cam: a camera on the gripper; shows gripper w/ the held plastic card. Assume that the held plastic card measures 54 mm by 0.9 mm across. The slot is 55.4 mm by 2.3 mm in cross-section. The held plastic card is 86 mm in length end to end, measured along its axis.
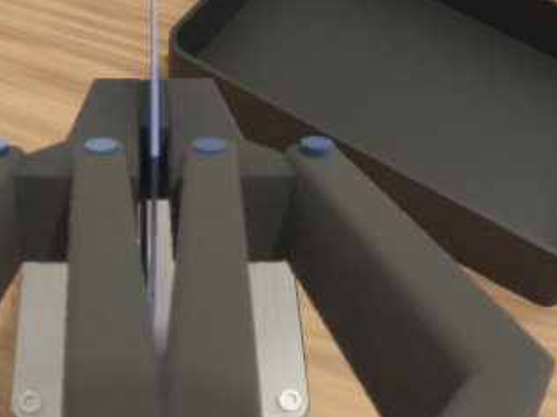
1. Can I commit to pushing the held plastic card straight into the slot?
No. Move the held plastic card 2.1 mm left and 3.9 mm towards the camera. Then slide it straight in.
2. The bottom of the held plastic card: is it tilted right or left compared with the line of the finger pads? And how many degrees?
0°
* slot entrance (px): (144, 279)
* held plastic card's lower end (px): (151, 255)
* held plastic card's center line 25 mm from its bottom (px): (152, 208)
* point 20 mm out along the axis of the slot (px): (143, 245)
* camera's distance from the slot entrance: 19.3 cm
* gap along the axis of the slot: 6.8 mm
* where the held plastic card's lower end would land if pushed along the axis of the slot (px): (151, 266)
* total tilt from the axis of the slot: 0°
